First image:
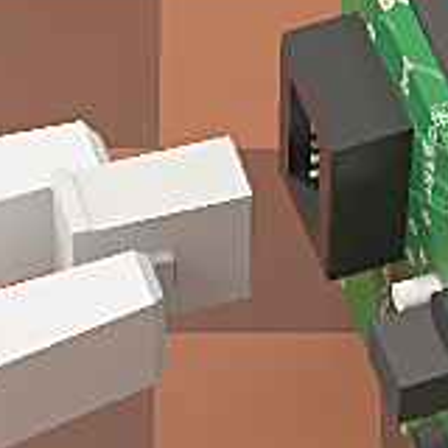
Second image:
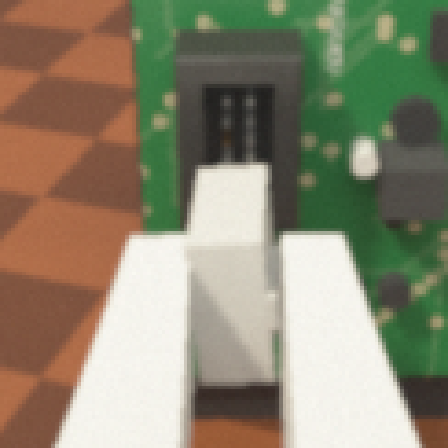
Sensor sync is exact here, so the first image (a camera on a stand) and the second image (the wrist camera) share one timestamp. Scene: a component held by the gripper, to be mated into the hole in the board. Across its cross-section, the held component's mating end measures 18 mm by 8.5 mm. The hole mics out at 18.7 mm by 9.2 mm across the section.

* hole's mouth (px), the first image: (303, 159)
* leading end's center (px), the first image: (242, 216)
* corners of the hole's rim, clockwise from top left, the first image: (290, 77), (320, 144), (316, 240), (287, 174)
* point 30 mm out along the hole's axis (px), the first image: (39, 238)
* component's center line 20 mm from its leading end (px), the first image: (65, 257)
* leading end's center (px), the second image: (239, 227)
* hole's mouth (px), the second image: (238, 149)
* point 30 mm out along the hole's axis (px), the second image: (240, 280)
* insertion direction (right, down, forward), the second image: [0.00, -0.58, 0.82]
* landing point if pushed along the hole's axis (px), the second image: (239, 199)
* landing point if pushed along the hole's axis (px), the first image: (302, 198)
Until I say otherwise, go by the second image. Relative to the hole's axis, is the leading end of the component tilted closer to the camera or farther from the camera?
farther
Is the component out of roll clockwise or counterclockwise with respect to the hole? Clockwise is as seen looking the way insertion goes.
counterclockwise
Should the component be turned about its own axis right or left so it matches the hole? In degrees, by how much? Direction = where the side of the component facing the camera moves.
right, 5.0°
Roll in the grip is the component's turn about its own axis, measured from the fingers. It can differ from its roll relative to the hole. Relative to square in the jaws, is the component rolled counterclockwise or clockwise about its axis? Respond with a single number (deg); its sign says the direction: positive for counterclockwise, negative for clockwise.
5.0
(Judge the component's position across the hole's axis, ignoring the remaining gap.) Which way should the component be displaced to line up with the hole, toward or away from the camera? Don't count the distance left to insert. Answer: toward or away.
toward
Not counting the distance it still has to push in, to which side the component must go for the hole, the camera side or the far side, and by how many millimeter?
To the camera side, 7.6 mm.
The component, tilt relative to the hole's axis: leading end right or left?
right
